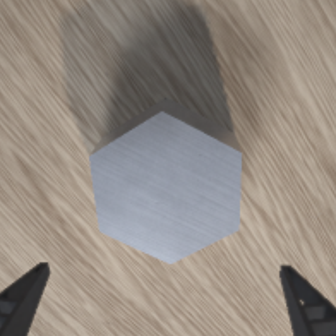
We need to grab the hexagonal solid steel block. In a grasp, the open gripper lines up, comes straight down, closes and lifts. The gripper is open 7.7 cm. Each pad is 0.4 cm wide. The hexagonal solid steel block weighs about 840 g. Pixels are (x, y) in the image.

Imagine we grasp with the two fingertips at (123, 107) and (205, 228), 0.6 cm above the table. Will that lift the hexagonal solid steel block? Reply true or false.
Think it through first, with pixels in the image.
Way in: clear.
The fingers overlap it by 2.2 cm from their tips.
Width at the pads: 6.6 cm
Once gripped, the pads press on it head-on.
Weight: about 840 g
Center of mass: (168, 182), 0.0 cm horizontally from the middle of where it's gripped
The pads can hold that.
Answer: true
